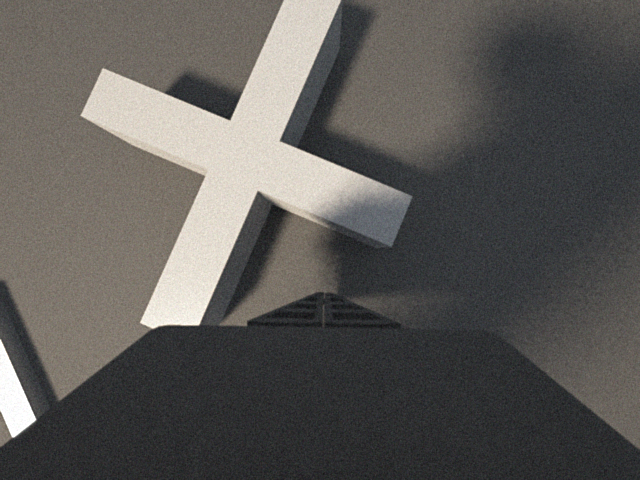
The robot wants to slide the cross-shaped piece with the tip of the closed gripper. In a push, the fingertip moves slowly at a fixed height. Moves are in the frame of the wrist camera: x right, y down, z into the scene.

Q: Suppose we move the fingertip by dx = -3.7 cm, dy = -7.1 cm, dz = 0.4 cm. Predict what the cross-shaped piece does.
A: It slides along with almost no turn.

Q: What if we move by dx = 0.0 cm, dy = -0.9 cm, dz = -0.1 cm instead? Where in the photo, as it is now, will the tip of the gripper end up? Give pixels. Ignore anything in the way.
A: [324, 288]

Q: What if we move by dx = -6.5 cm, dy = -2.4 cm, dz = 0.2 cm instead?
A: [188, 256]
